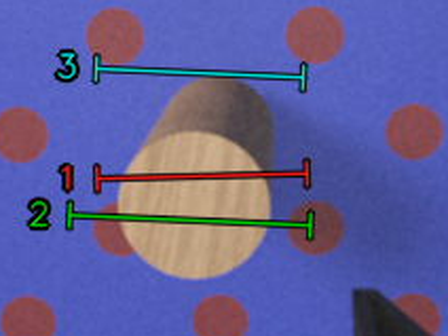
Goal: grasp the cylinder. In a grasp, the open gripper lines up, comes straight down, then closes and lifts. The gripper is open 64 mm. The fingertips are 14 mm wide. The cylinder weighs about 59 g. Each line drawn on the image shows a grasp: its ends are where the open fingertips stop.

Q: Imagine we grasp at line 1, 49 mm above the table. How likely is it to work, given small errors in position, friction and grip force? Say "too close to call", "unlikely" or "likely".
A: likely
